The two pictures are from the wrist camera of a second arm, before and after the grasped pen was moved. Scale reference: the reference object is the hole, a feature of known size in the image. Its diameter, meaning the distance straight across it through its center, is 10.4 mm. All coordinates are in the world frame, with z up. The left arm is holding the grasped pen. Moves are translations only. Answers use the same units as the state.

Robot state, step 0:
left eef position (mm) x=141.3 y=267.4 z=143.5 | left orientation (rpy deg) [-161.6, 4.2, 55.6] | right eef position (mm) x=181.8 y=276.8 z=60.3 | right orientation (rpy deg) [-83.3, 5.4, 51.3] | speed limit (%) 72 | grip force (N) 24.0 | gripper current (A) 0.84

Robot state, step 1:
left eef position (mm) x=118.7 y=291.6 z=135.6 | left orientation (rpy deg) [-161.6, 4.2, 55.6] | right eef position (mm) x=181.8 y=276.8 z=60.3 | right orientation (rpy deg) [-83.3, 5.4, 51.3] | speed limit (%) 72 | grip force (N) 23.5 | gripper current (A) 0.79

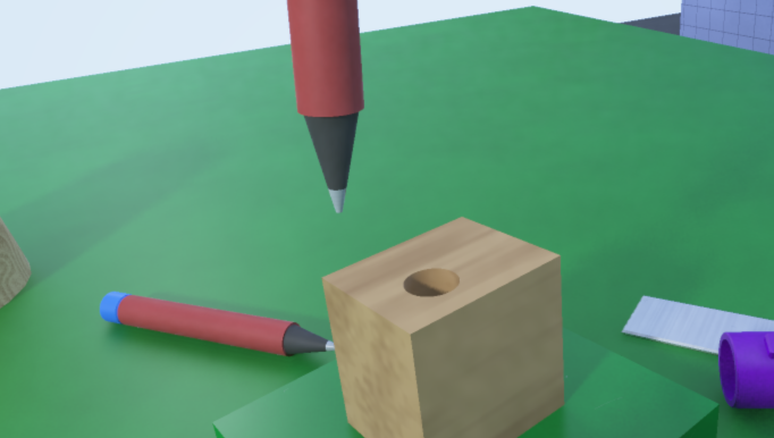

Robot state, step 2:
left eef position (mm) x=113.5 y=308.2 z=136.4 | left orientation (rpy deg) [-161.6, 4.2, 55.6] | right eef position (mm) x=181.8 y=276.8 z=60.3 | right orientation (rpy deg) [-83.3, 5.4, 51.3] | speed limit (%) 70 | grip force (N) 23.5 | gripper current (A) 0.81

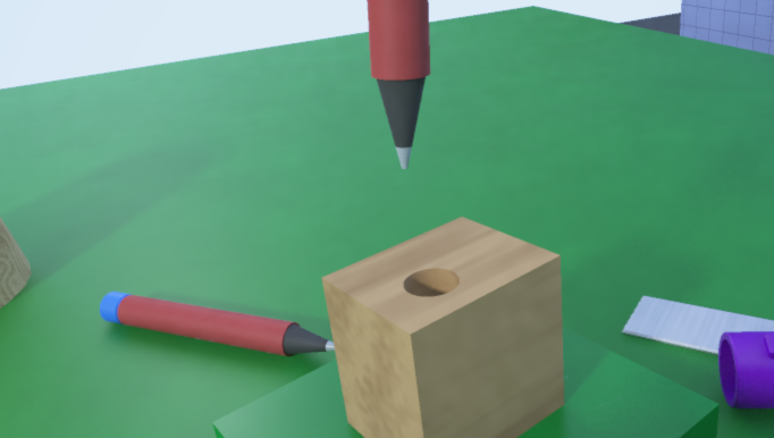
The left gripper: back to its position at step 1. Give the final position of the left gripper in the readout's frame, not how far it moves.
x=118.7 y=291.6 z=135.6
